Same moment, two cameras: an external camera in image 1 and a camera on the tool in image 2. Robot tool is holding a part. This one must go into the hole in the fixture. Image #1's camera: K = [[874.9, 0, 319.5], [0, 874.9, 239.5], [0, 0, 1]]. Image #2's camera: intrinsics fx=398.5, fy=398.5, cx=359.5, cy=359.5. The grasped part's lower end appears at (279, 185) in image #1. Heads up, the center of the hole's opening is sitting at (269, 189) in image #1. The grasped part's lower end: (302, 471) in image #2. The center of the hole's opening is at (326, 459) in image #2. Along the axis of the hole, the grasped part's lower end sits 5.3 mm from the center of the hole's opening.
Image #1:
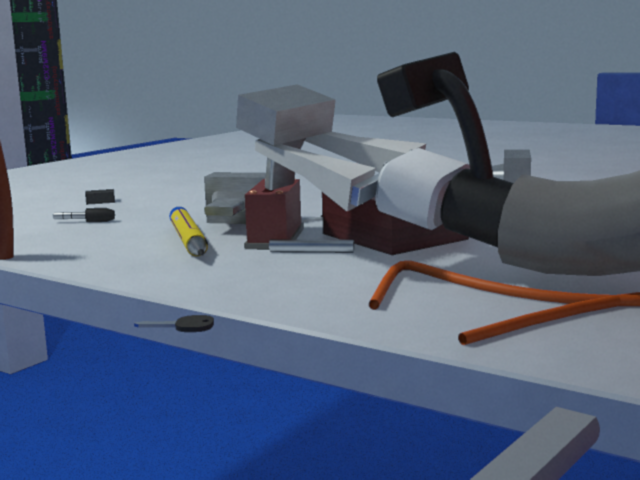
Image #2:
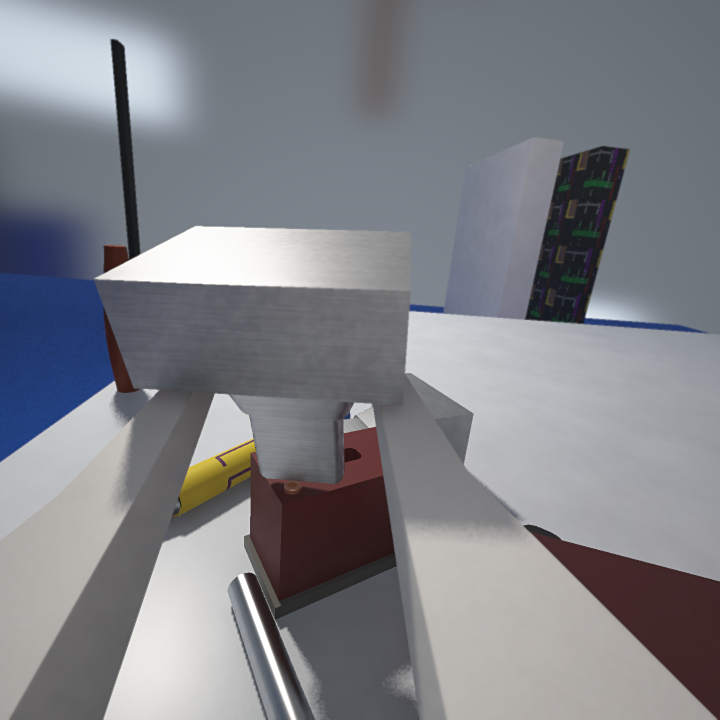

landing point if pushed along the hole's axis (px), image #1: (279, 192)
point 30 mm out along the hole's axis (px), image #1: (268, 150)
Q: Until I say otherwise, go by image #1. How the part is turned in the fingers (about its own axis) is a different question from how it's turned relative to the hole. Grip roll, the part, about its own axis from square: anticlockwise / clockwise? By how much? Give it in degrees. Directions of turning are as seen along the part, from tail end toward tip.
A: 11 deg clockwise
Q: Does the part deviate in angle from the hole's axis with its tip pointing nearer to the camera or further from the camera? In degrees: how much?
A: 13 deg further
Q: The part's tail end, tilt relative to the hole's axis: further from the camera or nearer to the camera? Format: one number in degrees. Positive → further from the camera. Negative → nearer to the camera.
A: -13
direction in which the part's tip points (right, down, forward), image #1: [-0.10, 0.89, 0.44]
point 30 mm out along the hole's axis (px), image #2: (332, 380)
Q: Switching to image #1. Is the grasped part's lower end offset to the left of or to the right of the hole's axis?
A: right
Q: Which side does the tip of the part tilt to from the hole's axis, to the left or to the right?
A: left
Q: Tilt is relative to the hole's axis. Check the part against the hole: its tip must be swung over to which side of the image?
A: Right
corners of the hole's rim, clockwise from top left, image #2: (287, 462), (353, 446), (364, 457), (296, 474)
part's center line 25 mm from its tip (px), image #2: (295, 408)
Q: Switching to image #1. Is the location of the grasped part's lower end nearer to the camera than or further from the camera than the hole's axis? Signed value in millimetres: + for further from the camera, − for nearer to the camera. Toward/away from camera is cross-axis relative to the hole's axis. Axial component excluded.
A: -16
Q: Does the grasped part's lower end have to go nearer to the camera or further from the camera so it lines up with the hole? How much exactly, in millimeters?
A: 16 mm further
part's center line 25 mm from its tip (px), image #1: (282, 154)
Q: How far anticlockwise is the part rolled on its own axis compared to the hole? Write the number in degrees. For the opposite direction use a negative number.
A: -37
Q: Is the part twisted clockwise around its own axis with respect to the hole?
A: yes
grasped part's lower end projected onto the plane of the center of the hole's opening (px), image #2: (302, 486)
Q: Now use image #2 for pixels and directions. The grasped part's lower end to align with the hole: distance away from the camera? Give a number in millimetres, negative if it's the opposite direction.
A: 16
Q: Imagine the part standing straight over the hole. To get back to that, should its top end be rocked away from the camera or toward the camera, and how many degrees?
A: Away from the camera, 13 degrees.
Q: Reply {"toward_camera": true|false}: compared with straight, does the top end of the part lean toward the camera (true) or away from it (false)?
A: {"toward_camera": true}
